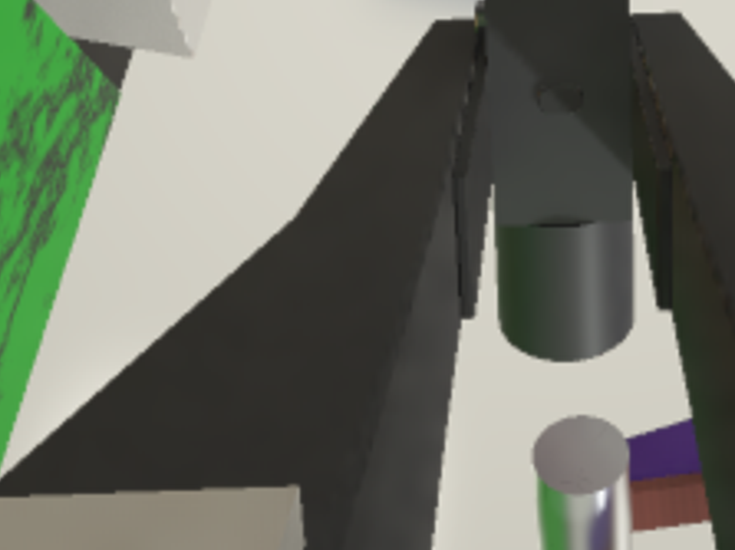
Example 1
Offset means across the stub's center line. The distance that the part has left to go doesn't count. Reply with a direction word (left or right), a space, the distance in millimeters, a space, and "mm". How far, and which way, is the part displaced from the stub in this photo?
left 0.8 mm
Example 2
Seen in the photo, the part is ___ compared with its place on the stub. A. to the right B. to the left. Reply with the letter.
B
